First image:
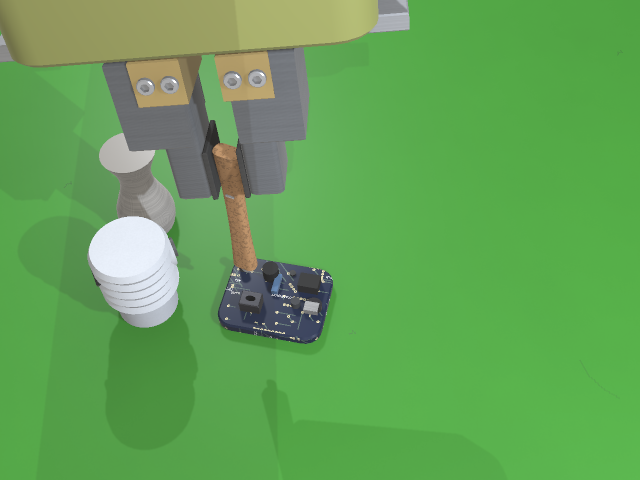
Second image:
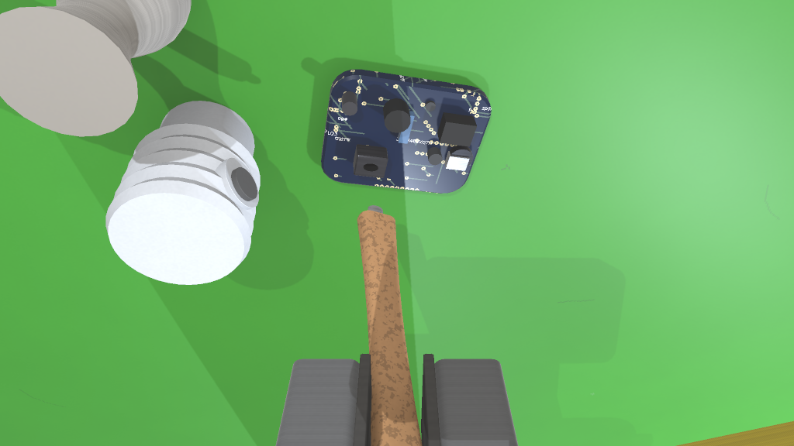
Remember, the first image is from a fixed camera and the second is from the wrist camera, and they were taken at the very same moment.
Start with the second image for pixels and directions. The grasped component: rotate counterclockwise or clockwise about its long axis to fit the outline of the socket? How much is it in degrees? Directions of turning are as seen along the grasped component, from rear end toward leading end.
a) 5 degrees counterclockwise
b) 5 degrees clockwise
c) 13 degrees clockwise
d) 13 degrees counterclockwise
d

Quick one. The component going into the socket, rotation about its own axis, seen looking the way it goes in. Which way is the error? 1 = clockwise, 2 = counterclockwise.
1

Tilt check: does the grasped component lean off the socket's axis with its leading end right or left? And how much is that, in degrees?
0 degrees

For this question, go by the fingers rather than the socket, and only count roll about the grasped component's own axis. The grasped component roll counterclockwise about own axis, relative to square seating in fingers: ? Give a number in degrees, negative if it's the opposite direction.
-24

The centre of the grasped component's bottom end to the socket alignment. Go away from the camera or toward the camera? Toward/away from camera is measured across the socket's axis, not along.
Away

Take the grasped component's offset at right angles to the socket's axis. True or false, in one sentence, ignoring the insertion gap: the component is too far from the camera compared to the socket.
False, it is not too far from the camera.
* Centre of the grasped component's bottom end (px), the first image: x=246, y=269
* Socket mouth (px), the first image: x=250, y=298
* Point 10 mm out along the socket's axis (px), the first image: x=248, y=286
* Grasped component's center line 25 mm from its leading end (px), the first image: x=241, y=235
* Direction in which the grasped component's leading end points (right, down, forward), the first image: [0.02, 0.59, 0.80]
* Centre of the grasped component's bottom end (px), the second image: x=375, y=208
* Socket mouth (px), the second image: x=370, y=167
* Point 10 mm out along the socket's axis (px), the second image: x=372, y=187
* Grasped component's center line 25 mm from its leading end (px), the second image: x=381, y=275
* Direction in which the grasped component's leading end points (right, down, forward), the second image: [-0.09, -0.68, 0.73]
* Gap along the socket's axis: 21 mm
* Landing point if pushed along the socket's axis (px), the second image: x=371, y=163
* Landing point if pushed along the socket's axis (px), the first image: x=251, y=295
